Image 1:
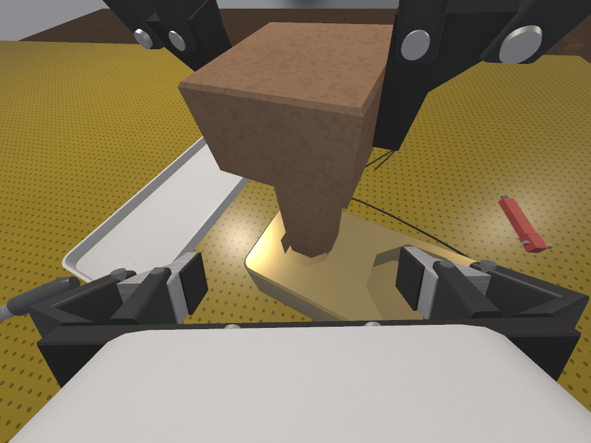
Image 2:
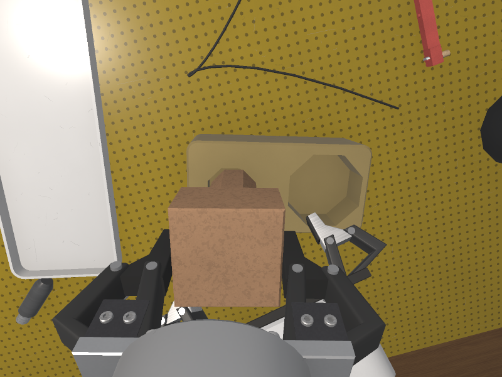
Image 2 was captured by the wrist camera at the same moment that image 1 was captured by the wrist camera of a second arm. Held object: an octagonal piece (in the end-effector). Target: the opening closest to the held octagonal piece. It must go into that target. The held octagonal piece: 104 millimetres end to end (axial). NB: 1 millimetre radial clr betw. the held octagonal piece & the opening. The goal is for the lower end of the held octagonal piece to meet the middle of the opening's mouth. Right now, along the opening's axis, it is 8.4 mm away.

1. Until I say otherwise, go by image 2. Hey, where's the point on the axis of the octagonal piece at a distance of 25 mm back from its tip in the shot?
[232, 201]
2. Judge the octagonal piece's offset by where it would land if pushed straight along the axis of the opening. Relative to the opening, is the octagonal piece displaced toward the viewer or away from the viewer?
Toward the viewer
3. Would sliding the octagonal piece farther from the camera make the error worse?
No
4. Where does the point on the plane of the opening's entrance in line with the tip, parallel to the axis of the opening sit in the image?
[233, 187]
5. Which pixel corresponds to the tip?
[233, 190]
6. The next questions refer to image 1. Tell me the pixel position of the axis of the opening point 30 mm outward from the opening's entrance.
[307, 218]
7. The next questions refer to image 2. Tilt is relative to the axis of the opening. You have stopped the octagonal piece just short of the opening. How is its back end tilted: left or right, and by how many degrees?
Left, 3°
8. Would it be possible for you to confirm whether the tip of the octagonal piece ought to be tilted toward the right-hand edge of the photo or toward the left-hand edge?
It ought to be tilted toward the left-hand edge.
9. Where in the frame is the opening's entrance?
[230, 190]
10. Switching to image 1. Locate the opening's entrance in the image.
[306, 241]
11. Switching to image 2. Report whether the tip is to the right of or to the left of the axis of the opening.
Right
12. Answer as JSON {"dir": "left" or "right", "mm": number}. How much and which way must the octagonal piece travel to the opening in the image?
{"dir": "left", "mm": 3}
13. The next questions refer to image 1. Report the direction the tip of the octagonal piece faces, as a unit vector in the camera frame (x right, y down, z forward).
[0.09, 0.55, 0.83]
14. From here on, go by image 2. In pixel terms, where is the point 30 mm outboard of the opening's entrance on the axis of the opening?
[230, 202]
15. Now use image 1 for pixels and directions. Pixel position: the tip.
[311, 234]
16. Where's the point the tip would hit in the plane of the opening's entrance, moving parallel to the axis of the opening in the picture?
[311, 240]
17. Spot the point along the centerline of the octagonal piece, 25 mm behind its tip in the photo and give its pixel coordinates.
[310, 213]
